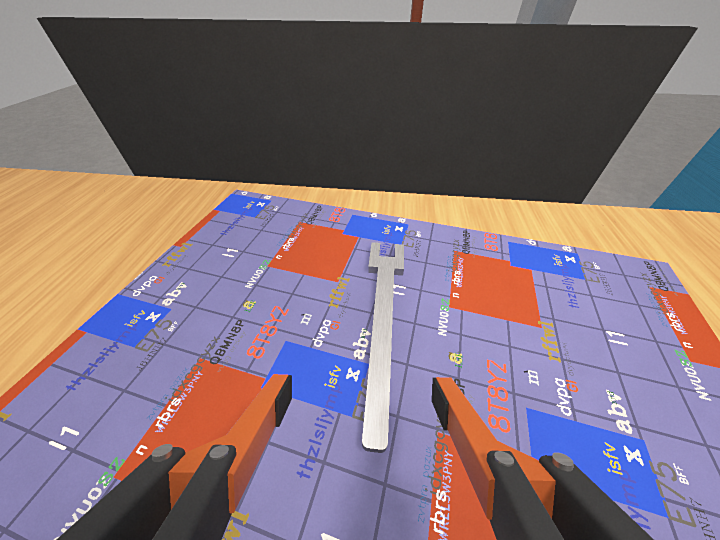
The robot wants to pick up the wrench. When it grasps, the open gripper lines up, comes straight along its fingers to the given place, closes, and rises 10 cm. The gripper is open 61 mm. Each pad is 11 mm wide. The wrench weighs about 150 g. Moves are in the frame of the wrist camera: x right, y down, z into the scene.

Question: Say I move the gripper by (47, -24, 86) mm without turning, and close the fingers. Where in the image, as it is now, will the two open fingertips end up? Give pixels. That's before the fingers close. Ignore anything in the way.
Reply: (382, 305) and (465, 307)

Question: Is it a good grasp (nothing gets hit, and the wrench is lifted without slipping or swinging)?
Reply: No

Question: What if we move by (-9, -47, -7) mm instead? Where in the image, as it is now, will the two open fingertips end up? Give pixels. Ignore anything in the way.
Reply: (265, 280) and (414, 282)

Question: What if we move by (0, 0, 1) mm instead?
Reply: (292, 386) and (431, 388)

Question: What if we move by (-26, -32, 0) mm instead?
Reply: (233, 313) and (372, 315)

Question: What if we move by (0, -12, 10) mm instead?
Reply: (297, 352) and (426, 354)

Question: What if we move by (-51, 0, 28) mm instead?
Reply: (209, 365) and (323, 367)

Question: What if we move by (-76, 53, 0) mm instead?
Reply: (117, 508) and (256, 511)

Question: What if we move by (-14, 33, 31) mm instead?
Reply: (281, 423) and (392, 425)
